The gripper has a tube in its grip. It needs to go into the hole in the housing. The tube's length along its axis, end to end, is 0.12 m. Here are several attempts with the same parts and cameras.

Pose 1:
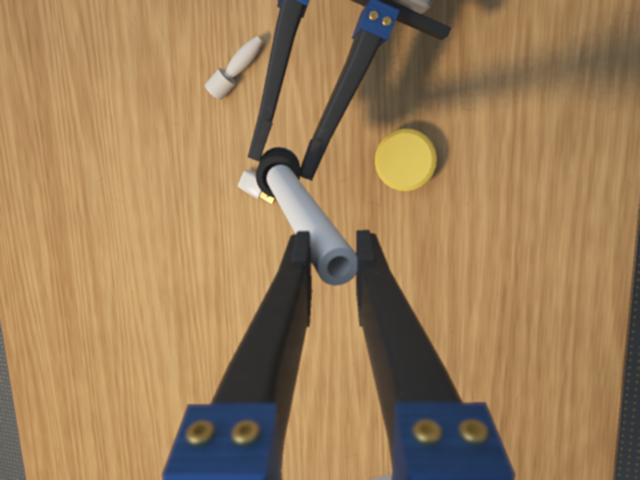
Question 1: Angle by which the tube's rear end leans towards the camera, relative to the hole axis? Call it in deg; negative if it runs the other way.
4
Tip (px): (280, 178)
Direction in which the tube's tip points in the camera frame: [-0.24, -0.37, 0.90]

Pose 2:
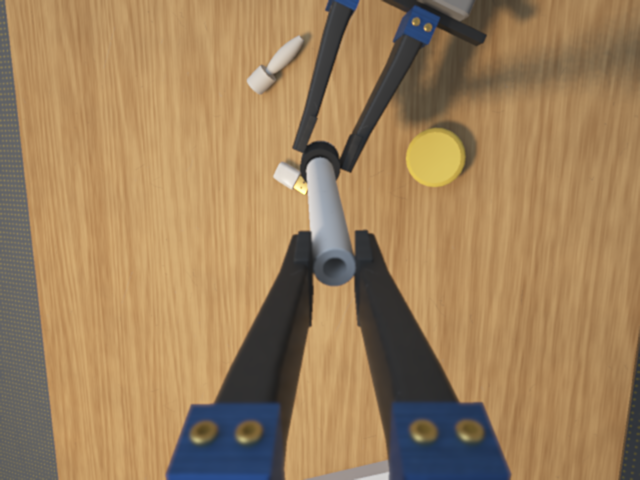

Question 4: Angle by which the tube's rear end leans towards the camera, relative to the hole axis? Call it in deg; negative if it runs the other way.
0
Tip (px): (319, 170)
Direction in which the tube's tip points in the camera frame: [-0.04, -0.41, 0.91]

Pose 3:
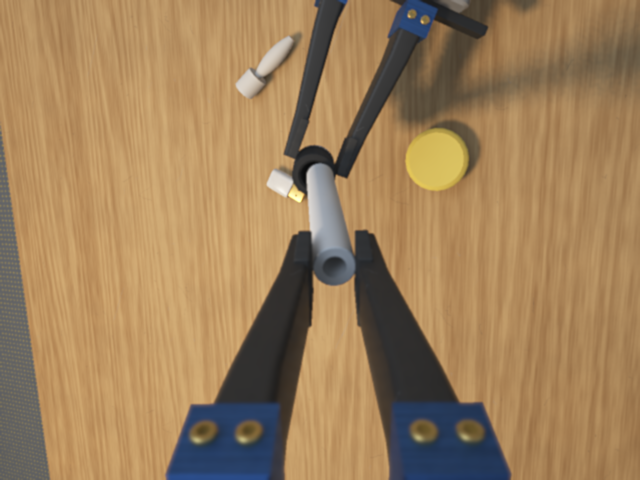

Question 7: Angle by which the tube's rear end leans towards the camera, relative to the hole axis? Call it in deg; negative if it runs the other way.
1
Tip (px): (320, 176)
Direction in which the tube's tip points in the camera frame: [-0.04, -0.38, 0.92]

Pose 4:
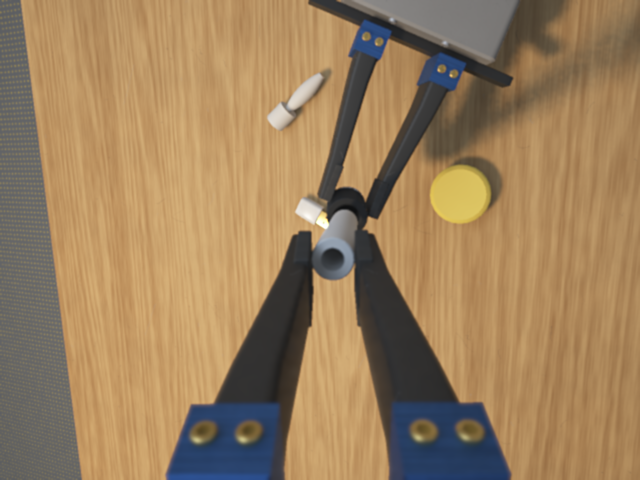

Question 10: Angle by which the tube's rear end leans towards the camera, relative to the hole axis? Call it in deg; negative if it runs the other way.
16
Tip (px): (344, 222)
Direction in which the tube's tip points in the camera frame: [0.08, -0.14, 0.99]

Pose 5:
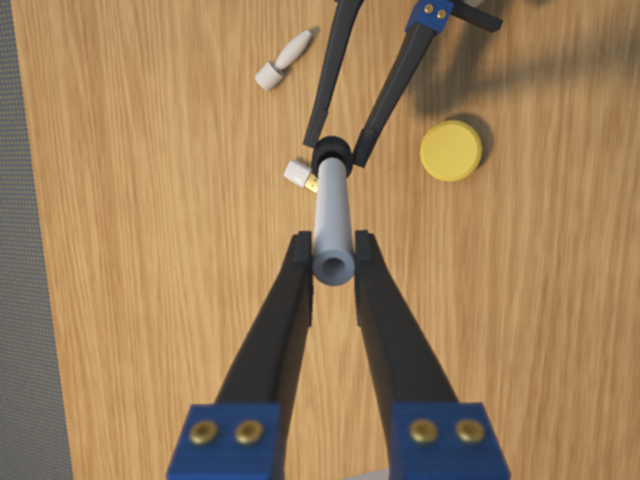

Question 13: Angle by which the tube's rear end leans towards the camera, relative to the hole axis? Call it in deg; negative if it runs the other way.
0
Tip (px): (332, 171)
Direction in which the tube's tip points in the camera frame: [0.02, -0.41, 0.91]

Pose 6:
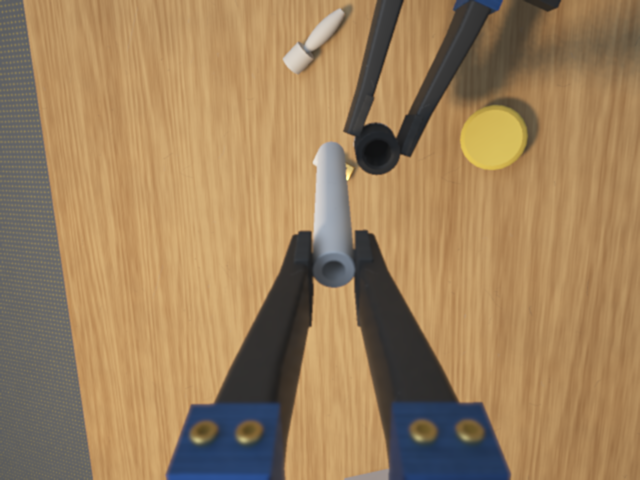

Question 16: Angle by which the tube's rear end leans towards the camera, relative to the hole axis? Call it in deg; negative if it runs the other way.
-3
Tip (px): (331, 154)
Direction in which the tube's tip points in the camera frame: [0.01, -0.49, 0.87]

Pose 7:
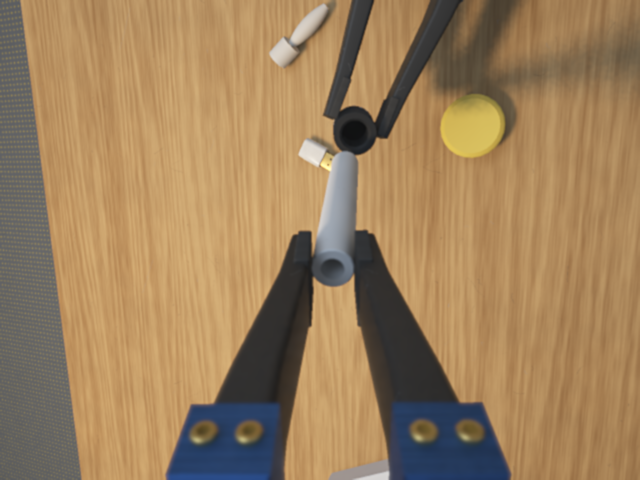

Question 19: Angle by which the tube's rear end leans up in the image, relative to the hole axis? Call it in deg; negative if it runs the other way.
-2
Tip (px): (345, 164)
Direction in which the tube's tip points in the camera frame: [0.08, -0.44, 0.89]

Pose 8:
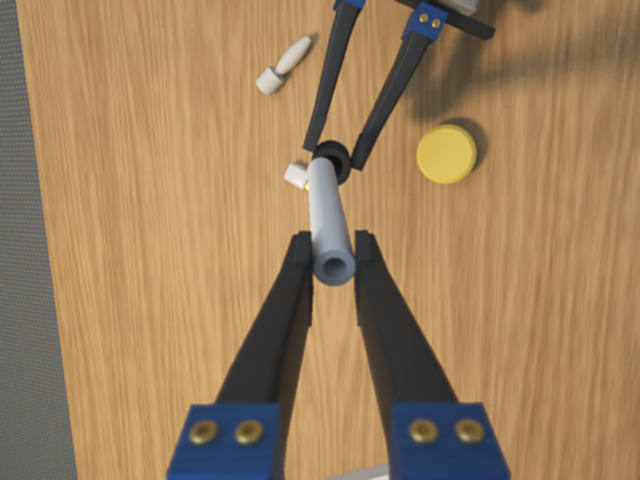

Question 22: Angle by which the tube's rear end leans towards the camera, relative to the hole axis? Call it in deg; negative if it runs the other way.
0
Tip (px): (320, 170)
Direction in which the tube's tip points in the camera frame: [-0.04, -0.41, 0.91]
